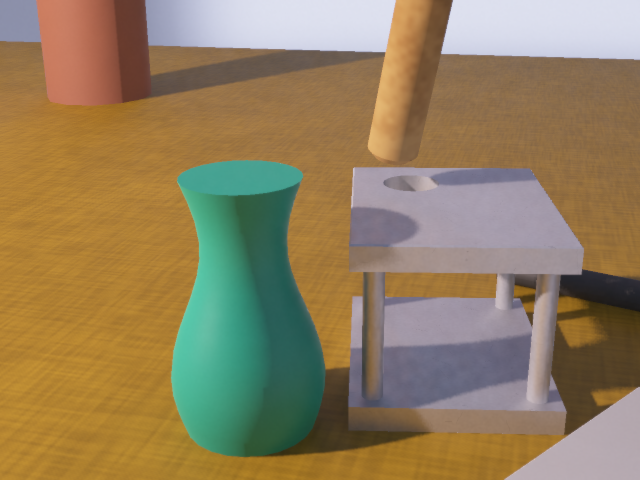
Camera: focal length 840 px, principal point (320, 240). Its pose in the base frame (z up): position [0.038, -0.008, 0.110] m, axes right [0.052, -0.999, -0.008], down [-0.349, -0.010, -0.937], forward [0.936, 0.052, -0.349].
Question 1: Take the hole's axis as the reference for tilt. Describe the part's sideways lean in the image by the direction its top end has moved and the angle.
Right, 10°
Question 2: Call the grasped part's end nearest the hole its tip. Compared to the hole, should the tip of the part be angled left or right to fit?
Right.
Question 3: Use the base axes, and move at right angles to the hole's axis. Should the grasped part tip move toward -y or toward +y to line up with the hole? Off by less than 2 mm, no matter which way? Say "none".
-y
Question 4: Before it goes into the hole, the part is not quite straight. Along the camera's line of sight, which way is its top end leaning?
Toward the camera
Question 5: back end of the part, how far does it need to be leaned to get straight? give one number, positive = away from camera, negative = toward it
+10°
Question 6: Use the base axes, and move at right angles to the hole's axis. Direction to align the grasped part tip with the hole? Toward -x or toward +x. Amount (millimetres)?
+x, 0.7 mm
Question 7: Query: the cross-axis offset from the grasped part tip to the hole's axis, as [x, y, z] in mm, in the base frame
[0.7, -5.4, 0.0]
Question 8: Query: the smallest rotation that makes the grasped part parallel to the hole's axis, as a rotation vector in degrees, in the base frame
[-9, 10, 0]
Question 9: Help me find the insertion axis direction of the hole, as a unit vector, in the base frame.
[0.00, 0.00, -1.00]
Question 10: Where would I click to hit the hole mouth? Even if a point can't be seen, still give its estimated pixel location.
(411, 183)
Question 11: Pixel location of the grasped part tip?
(391, 156)
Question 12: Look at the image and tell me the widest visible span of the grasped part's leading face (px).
36 px
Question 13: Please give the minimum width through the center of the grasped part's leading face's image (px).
15 px
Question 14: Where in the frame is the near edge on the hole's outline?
(411, 191)
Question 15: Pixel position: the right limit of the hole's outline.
(439, 183)
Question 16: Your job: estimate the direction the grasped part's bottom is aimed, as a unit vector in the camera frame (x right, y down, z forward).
[-0.14, 0.85, 0.51]
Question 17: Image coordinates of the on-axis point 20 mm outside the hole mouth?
(413, 107)
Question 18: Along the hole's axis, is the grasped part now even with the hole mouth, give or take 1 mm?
No
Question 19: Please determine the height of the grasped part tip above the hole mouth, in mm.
7.3 mm
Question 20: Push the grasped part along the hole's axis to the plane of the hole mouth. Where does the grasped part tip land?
(390, 183)
